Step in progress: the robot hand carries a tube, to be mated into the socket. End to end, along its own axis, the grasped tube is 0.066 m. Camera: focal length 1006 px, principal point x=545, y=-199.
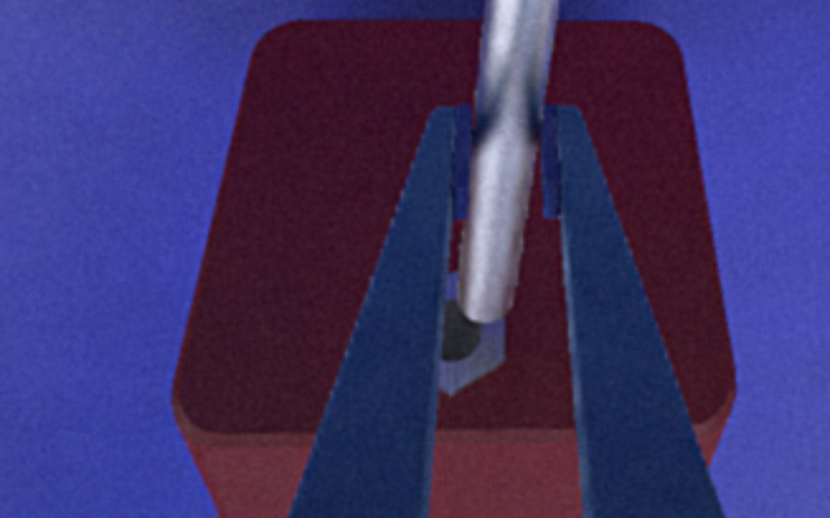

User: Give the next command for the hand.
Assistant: Tilt the tube's rear end 4 degrees left and 6 degrees to the near side, pivoting on its tip. Move the tube 4.9 mm left. Then guide it straight in.
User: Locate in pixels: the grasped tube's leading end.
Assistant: x=485, y=294
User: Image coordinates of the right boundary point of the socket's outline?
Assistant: x=482, y=328
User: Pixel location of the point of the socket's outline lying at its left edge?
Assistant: x=421, y=331
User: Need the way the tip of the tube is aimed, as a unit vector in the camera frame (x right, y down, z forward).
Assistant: [-0.10, 0.84, 0.53]
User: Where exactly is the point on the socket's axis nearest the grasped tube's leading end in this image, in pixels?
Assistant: x=451, y=296
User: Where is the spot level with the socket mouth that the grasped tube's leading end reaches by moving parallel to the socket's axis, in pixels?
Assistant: x=484, y=327
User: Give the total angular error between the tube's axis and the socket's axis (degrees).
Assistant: 7 degrees
